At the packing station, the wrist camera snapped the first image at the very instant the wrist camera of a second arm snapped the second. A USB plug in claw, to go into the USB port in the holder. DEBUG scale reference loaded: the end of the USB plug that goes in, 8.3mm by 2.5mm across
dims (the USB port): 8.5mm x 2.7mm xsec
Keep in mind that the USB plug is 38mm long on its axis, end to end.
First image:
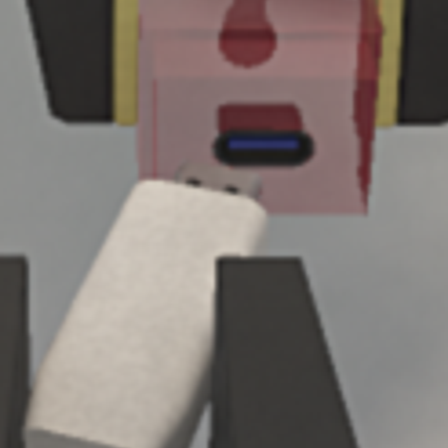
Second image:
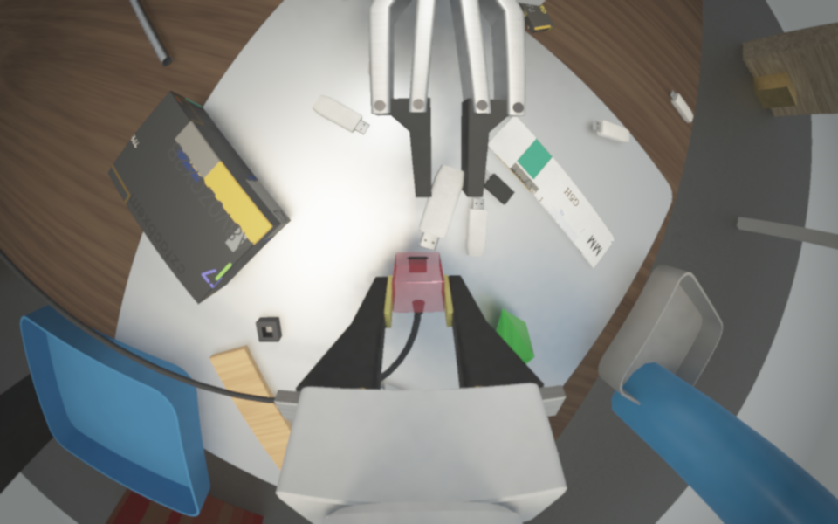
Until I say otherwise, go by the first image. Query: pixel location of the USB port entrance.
(263, 148)
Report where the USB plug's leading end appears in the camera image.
(221, 175)
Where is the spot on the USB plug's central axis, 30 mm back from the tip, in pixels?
(119, 396)
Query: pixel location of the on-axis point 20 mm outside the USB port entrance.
(280, 261)
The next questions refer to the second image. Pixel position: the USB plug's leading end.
(426, 247)
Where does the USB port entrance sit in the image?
(417, 258)
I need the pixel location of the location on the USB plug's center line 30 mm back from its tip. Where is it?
(447, 185)
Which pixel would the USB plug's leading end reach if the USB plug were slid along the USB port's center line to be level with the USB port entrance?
(426, 257)
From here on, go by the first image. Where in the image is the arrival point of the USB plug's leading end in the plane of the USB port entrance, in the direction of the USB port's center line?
(219, 150)
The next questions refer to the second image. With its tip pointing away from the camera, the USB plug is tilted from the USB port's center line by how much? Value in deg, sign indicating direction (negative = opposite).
-9
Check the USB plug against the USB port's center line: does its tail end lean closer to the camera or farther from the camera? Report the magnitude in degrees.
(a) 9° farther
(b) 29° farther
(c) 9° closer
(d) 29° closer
a
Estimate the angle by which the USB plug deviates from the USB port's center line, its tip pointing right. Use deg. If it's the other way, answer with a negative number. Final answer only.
-18
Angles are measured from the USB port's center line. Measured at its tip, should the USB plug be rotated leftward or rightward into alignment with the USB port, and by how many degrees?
Rightward, 18°
